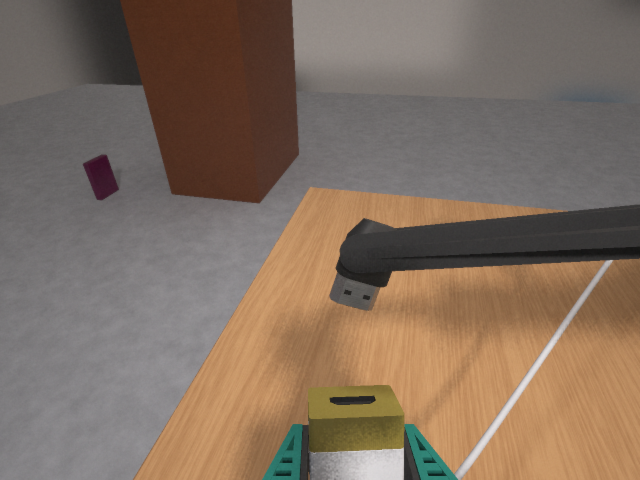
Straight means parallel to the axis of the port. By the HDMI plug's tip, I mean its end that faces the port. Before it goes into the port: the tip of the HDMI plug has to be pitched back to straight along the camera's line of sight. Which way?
Toward the lens

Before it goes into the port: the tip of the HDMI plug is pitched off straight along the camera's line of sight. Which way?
Away from the lens

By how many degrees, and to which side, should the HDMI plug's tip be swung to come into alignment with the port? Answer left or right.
19.2 degrees, right

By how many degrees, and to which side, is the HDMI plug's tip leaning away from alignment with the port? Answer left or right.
19.2 degrees, left

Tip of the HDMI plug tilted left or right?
Left

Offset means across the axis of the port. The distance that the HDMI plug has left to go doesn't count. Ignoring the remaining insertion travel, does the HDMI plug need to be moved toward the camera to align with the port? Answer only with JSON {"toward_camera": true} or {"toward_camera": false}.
{"toward_camera": true}

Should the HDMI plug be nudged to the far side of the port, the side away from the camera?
No

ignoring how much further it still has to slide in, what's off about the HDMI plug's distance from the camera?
it's too far

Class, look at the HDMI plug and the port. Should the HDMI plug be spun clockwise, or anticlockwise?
clockwise

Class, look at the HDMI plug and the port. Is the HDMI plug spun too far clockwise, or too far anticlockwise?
anticlockwise

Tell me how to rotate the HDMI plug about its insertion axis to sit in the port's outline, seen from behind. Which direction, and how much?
Clockwise, 5.8 degrees
